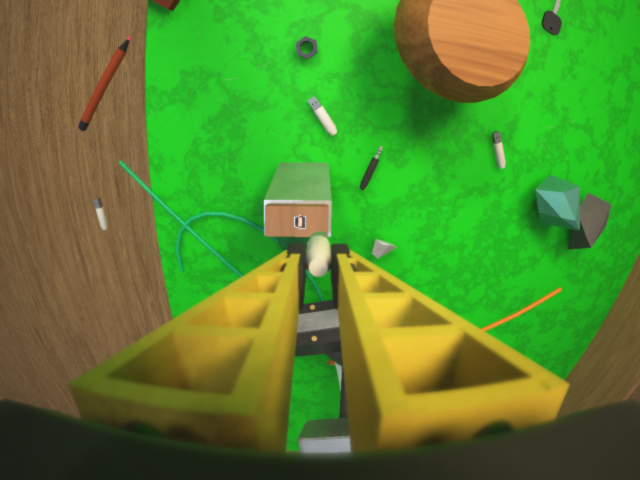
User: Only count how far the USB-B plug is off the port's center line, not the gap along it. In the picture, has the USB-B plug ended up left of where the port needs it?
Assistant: No
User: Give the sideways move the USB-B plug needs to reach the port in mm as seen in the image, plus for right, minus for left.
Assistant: -12.8 mm
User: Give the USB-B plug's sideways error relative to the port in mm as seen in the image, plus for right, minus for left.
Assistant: +12.8 mm
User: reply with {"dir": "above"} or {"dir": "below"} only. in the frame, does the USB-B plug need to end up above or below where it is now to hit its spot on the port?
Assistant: {"dir": "below"}
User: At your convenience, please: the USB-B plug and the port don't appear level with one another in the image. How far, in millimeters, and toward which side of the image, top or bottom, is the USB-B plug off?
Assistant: Toward the top, 5.9 mm
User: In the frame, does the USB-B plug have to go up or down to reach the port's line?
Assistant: It has to go down in the frame.
